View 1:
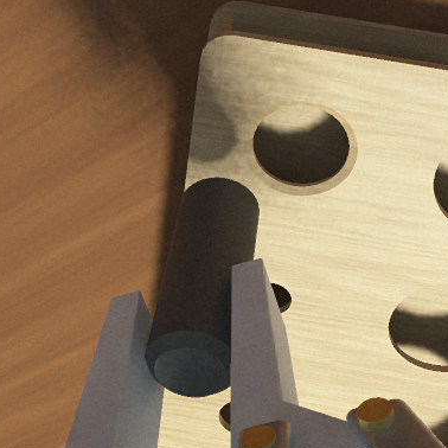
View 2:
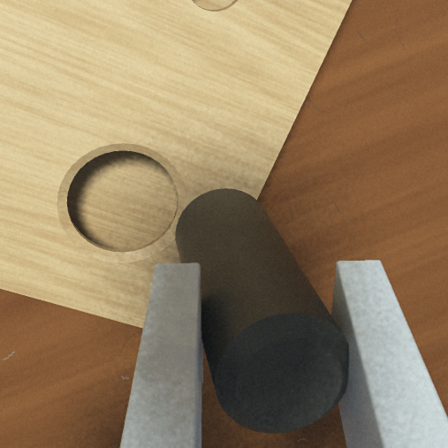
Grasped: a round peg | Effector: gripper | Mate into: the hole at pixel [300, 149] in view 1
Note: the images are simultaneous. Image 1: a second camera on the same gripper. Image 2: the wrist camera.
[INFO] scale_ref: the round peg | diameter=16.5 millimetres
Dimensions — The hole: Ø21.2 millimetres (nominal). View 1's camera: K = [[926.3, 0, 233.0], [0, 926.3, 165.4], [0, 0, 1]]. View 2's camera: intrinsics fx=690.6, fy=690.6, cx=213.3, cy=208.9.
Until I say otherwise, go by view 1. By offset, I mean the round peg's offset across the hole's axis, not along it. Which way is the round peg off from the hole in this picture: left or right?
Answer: left
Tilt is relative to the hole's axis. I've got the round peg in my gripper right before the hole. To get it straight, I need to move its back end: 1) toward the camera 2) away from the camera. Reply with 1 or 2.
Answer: 1
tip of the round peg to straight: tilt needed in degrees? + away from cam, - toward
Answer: +2.4°
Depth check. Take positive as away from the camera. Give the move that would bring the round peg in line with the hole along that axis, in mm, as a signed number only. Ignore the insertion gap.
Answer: -7
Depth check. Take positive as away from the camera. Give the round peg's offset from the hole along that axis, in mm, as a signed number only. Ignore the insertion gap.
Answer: +7
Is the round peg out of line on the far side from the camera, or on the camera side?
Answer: On the far side from the camera, 7 mm.
